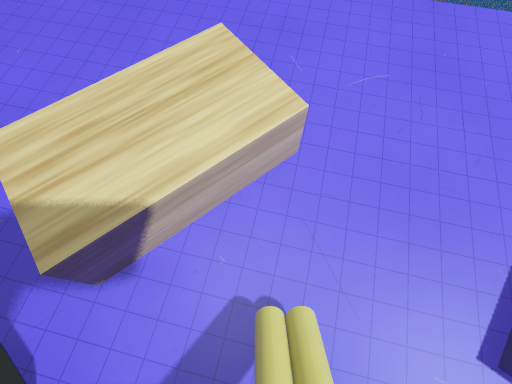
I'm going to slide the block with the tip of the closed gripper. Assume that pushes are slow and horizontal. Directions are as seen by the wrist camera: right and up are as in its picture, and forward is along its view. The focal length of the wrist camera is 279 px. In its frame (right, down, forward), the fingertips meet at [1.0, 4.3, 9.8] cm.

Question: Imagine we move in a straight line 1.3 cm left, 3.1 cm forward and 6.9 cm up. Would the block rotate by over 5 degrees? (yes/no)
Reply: yes

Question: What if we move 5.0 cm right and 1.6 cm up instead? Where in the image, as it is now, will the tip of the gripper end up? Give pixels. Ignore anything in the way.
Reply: [426, 268]
